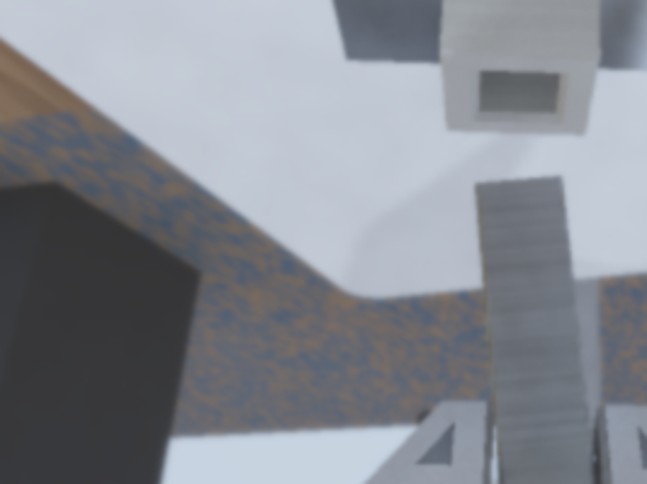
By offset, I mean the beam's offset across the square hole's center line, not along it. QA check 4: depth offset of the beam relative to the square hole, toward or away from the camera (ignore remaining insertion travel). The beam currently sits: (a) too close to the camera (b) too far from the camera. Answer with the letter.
a
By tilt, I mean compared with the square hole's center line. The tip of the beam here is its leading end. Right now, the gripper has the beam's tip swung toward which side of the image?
Left
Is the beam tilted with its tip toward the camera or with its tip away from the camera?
It's tilted 12° with its tip toward the camera.
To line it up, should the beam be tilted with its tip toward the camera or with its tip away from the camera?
Tilt it 12° with its tip away from the camera.
